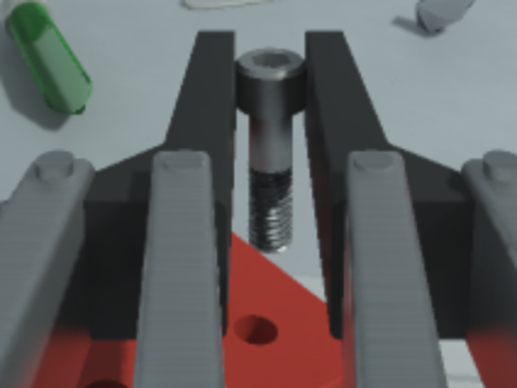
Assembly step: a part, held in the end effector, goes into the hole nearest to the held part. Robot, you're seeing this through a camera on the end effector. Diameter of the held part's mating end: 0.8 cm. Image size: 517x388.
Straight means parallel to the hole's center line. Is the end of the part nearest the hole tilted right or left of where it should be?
right
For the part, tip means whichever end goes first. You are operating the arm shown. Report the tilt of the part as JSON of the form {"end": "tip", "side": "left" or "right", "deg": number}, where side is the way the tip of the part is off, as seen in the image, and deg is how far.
{"end": "tip", "side": "right", "deg": 7}
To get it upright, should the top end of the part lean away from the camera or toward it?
away
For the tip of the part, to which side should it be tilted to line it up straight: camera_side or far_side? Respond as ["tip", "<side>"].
["tip", "camera_side"]
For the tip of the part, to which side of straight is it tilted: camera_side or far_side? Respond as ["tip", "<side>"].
["tip", "far_side"]
